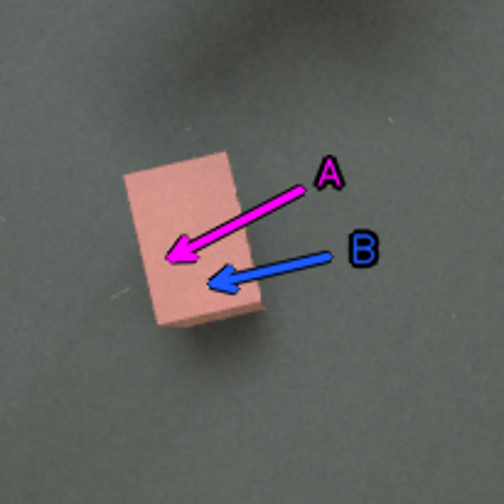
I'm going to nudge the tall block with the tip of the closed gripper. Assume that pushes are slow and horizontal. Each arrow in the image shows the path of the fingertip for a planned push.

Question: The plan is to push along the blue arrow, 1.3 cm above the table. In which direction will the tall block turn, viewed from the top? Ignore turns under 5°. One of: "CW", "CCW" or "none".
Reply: CW
